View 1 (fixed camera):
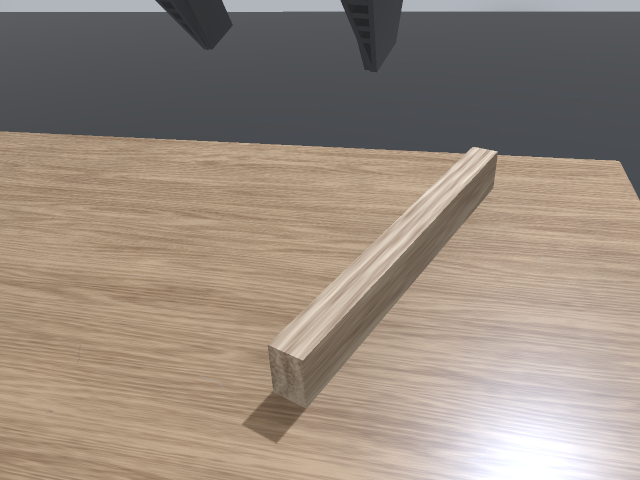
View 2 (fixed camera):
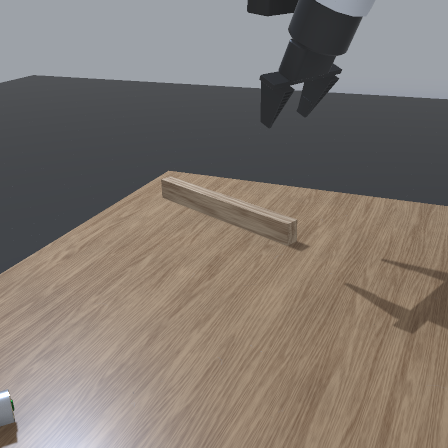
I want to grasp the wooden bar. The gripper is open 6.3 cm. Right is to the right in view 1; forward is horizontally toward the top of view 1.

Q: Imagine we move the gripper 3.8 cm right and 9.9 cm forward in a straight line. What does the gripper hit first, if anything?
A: Nothing
